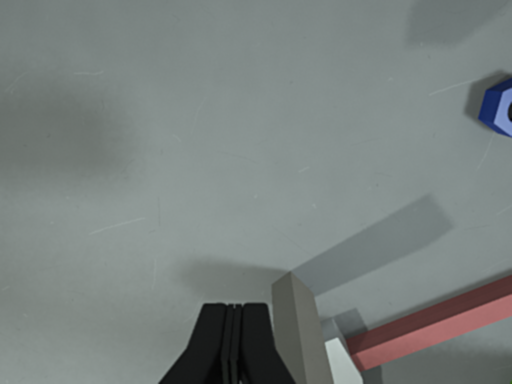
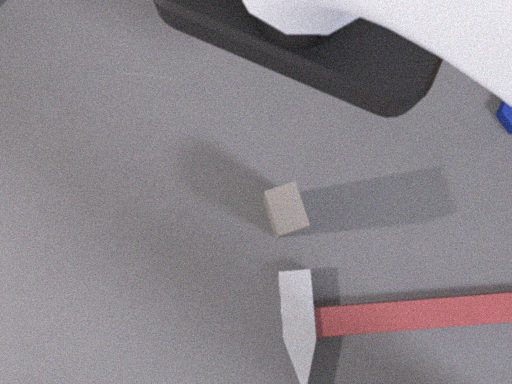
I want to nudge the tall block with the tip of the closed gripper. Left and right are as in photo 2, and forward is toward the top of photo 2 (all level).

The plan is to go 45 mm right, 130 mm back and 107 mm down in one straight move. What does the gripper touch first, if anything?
The tall block
